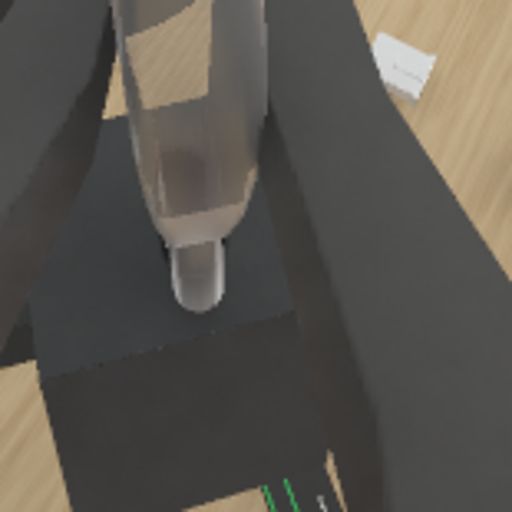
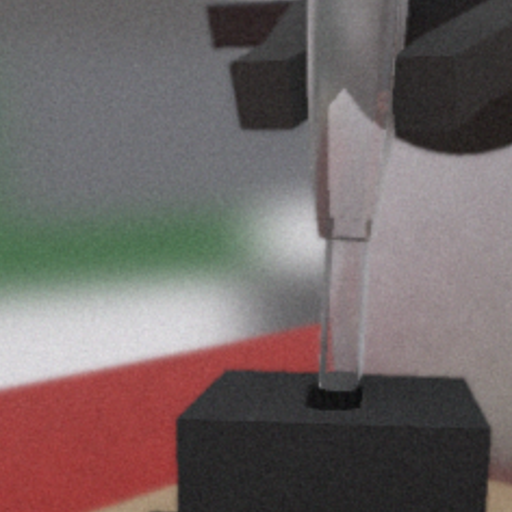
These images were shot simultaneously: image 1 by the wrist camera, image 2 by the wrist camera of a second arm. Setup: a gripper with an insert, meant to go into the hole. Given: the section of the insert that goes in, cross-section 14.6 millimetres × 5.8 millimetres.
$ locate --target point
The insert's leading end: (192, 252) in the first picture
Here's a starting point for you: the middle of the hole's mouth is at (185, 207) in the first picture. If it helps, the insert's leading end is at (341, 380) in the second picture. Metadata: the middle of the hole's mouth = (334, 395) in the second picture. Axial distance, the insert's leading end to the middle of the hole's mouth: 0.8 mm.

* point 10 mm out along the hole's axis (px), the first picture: (185, 168)
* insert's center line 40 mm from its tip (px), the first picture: (180, 72)
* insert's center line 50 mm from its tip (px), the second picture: (360, 34)
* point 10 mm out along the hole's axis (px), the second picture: (336, 327)
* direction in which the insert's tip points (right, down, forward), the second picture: [-0.07, 0.98, 0.19]
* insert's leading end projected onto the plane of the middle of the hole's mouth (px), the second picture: (340, 385)
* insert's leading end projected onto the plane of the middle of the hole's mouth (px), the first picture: (192, 255)

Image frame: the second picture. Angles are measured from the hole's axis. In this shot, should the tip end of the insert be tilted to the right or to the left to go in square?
It should be tilted to the right.

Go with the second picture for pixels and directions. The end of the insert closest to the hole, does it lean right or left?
It leans left.

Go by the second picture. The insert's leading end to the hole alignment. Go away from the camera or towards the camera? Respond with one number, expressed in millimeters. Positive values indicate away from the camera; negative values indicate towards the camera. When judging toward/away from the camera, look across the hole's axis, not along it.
-6.0

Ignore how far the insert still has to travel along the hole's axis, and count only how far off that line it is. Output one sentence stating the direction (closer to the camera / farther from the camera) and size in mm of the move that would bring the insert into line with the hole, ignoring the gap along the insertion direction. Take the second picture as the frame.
Move it 6.0 mm closer to the camera.

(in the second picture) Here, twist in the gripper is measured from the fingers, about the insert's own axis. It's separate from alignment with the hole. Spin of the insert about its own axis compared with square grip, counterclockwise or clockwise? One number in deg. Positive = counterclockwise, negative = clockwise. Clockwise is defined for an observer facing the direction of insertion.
14

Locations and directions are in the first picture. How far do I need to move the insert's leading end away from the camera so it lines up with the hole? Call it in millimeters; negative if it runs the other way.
6.0

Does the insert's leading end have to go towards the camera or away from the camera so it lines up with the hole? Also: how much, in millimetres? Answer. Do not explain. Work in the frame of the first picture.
away, 6.0 mm
